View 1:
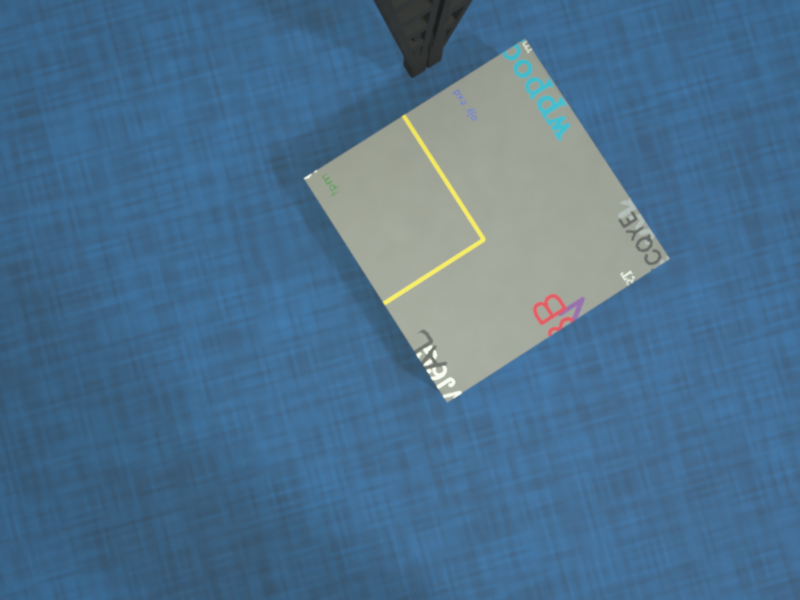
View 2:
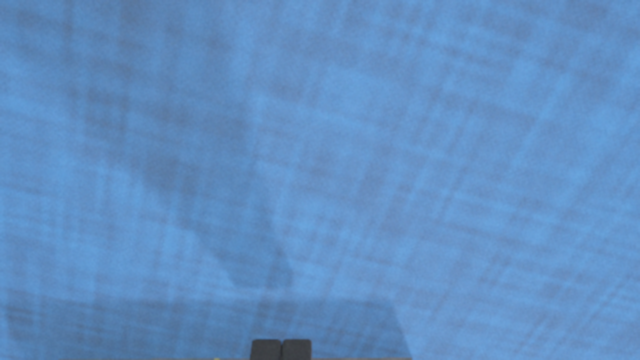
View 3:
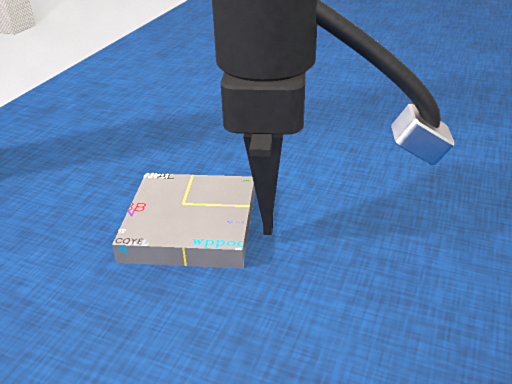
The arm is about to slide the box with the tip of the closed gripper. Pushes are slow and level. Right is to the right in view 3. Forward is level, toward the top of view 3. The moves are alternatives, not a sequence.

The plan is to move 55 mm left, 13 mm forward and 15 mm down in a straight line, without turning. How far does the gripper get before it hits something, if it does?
About 15 mm

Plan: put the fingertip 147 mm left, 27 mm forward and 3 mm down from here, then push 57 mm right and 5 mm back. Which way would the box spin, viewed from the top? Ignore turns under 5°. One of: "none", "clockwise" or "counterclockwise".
none

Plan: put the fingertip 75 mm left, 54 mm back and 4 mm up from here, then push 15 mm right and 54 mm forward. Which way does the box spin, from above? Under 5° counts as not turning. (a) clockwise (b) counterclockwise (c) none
b

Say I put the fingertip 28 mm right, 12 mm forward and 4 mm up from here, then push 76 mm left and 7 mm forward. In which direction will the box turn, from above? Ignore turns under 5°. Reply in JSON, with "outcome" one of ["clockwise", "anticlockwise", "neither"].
{"outcome": "neither"}

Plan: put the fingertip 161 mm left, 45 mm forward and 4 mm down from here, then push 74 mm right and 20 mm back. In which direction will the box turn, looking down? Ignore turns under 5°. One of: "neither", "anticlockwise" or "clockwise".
neither

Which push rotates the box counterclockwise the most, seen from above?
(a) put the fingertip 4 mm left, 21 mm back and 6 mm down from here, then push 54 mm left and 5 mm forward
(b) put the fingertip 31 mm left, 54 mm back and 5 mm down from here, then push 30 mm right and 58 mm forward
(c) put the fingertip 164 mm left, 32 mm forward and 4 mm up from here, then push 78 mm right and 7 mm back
(b)

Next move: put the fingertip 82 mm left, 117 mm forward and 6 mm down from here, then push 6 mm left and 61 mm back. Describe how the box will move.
It slides, and turns counterclockwise by about 10° (seen from above).

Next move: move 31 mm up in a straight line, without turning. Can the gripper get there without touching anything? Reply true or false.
true

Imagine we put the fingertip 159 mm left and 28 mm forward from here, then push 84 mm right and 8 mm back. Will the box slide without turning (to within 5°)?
Yes
